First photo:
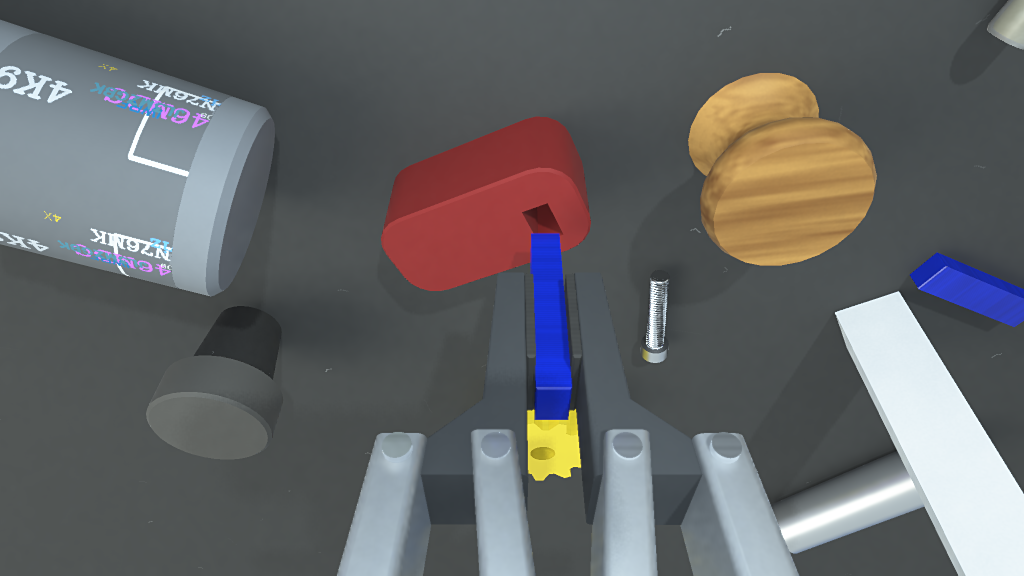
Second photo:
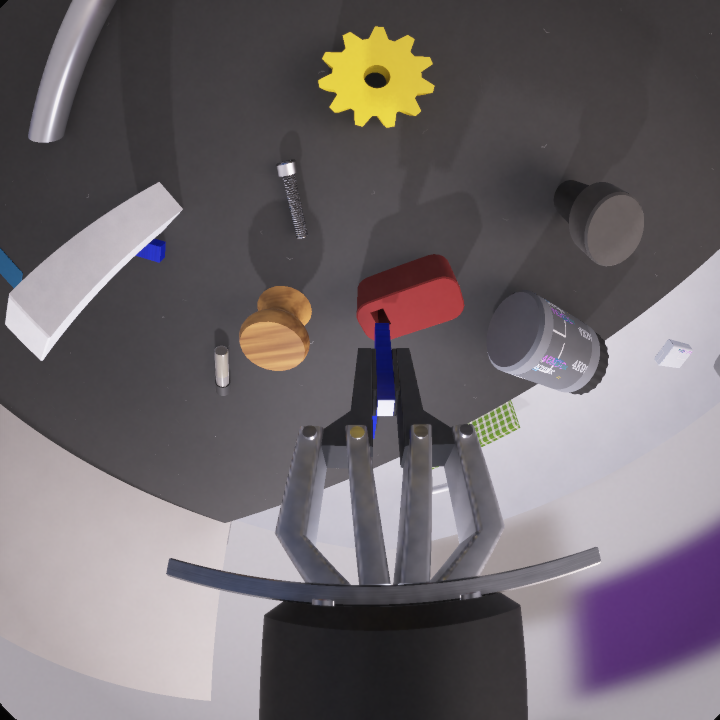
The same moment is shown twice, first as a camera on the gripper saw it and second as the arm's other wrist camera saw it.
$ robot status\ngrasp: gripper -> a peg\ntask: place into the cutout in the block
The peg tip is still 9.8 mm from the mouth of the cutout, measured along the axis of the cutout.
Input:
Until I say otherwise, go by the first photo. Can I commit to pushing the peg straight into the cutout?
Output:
No. Roll the peg 24 deg counterclockwise, as seen from its rear end. Then slide it straight in.
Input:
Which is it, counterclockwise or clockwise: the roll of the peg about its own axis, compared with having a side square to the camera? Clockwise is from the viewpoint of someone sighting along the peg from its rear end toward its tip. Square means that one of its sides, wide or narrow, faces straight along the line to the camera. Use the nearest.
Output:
Clockwise
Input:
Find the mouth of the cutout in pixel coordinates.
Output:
[543, 223]
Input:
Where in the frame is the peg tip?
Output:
[544, 249]
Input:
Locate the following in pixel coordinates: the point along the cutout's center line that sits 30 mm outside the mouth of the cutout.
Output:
[547, 312]
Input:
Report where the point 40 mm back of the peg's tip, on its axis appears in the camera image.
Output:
[551, 389]
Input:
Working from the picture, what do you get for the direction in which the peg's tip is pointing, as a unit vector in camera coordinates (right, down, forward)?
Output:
[0.00, -0.70, 0.71]
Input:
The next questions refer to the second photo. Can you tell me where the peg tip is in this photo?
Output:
[381, 331]
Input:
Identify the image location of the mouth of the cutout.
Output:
[380, 318]
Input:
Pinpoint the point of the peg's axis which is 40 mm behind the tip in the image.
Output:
[385, 400]
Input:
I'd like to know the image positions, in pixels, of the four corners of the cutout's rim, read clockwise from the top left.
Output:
[370, 312], [383, 308], [391, 324], [378, 328]
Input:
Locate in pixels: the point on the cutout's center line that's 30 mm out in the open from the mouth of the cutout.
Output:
[383, 362]
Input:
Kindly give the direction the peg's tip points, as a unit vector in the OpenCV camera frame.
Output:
[0.00, -0.70, 0.71]
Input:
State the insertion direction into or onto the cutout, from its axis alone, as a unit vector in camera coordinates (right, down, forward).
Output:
[0.00, -0.70, 0.71]
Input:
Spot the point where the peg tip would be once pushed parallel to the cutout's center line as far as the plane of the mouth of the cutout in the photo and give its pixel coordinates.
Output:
[380, 318]
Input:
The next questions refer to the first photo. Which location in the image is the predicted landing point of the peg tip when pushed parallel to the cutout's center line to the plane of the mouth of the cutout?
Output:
[543, 223]
